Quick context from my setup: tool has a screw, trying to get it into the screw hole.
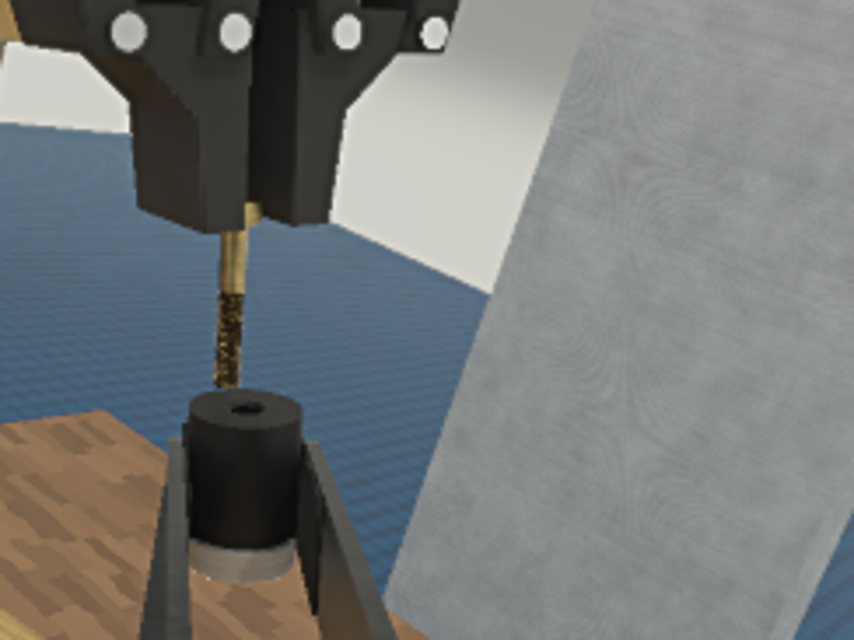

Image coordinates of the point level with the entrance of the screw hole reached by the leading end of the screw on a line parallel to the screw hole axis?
(225, 395)
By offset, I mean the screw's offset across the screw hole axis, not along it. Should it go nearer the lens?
Yes
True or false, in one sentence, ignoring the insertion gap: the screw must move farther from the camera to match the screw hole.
False, it must not move farther from the camera.
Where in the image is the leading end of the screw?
(226, 385)
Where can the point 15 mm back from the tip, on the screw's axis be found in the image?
(231, 287)
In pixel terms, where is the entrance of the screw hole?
(245, 407)
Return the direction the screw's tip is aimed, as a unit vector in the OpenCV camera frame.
[-0.04, 0.98, 0.22]
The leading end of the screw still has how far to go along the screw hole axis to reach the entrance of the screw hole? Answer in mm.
1.5 mm
